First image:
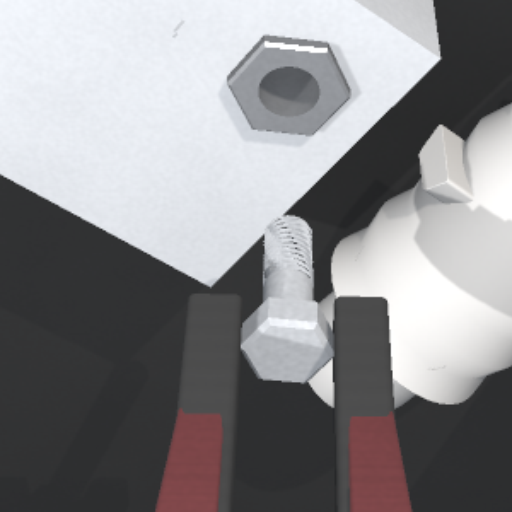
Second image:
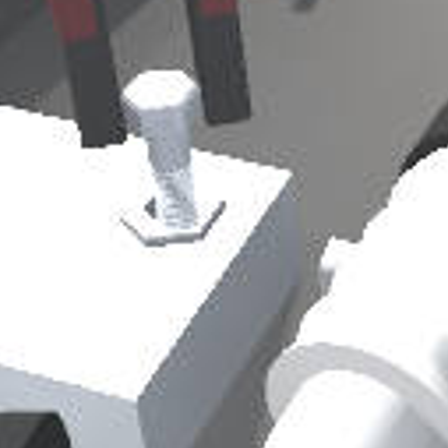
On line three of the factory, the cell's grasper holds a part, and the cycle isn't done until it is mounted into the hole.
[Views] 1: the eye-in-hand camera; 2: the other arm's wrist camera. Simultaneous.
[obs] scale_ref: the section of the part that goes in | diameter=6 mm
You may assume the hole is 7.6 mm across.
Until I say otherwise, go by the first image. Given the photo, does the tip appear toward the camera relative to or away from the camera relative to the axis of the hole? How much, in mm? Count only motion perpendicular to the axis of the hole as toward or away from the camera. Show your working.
The first image: tip at [288, 232], hole at [289, 92]
The second image: tip at [180, 219], hole at [171, 205]
Let g be the gap along the axis, d the offset away from the first image's camera, and s the offset to the right in the first image
s ≈ 0.3 mm
In the first image it looks 17.4 mm out along the axis: 0.58 g + 0.81 d = 17.4
In the second image it looks -2.0 mm out along the axis: 0.76 g - 0.64 d + 0.03 s = -2.0
Solving: g = 9.6 mm, d = 14.6 mm
Answer: Away, 14.6 mm
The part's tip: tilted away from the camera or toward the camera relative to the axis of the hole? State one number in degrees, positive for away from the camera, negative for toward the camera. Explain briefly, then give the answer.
If it were straight, the part would be seen about 42° from end-on
It's seen about 39° from end-on
Its back end leans 42 - 39 = 3° toward the camera, so its tip points away from the camera
Answer: 3
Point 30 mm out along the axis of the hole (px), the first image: [285, 260]
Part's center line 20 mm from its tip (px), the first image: [287, 346]
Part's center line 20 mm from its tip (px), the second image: [161, 97]
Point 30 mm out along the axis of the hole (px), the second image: [142, 36]
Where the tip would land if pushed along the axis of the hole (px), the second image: [189, 270]
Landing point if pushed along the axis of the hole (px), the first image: [289, 183]
